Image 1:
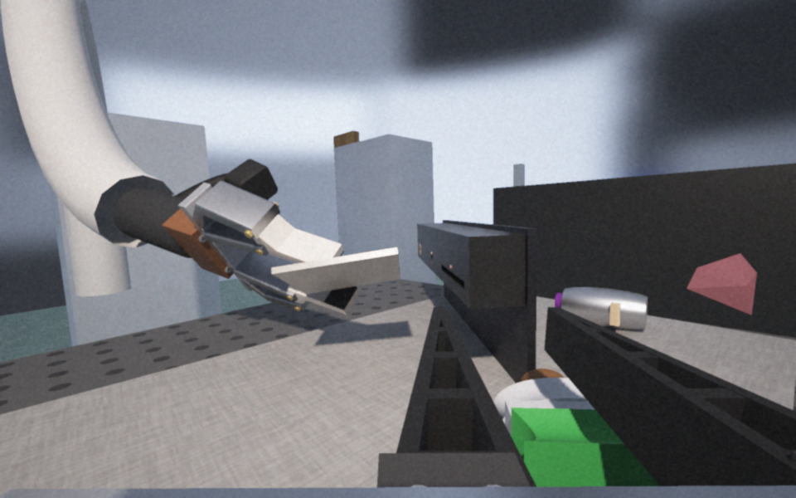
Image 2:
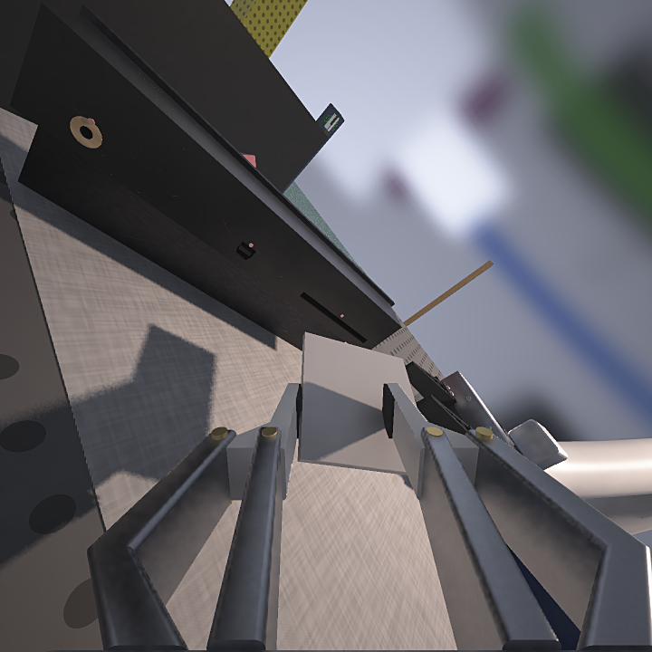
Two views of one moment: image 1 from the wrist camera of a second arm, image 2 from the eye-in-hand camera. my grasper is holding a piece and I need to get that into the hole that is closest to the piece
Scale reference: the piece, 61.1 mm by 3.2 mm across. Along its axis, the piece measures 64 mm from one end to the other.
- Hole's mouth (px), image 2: (336, 320)
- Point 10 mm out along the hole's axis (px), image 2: (339, 330)
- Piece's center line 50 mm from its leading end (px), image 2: (367, 435)
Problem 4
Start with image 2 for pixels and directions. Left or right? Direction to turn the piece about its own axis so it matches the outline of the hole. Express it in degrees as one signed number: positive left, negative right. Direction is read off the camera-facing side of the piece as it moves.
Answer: -23
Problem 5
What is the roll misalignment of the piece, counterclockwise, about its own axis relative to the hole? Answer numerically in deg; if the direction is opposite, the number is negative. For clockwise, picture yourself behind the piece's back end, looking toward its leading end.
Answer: 23
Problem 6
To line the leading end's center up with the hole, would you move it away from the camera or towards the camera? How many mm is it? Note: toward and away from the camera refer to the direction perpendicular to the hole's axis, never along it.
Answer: Away, 3 mm
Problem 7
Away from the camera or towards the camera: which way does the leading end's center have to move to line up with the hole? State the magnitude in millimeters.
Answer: Away, 3 mm
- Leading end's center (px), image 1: (399, 265)
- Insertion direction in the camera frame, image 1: [1.00, -0.04, 0.06]
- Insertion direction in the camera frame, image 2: [-0.13, -0.65, 0.75]
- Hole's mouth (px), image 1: (451, 275)
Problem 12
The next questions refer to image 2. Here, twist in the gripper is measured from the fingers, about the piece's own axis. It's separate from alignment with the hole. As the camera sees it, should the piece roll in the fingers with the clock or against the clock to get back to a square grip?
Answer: against the clock
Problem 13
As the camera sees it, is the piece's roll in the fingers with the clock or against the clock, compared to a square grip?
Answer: with the clock
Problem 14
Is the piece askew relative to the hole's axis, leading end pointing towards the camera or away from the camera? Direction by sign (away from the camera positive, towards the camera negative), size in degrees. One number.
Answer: -2
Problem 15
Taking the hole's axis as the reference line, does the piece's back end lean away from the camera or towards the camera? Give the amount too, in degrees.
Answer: Away, 2 degrees
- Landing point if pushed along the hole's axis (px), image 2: (345, 313)
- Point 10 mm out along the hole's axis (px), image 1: (434, 275)
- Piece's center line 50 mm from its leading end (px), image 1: (314, 279)
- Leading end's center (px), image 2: (355, 347)
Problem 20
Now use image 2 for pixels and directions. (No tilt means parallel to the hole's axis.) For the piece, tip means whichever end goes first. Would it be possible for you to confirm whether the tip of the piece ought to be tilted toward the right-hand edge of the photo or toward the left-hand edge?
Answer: It ought to be tilted toward the left-hand edge.
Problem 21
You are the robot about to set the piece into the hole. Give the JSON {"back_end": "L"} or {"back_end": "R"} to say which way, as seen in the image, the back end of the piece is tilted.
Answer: {"back_end": "L"}
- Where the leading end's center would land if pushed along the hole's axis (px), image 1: (451, 263)
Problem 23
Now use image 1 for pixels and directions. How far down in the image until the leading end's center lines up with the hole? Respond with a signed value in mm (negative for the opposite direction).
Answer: 7
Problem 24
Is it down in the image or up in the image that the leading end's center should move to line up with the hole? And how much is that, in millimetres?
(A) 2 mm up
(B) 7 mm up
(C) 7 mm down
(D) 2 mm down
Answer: C
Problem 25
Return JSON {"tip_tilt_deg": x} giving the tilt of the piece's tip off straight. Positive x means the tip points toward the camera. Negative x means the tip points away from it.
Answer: {"tip_tilt_deg": 3}
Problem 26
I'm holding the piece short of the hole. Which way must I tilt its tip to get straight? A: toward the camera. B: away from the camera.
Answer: B
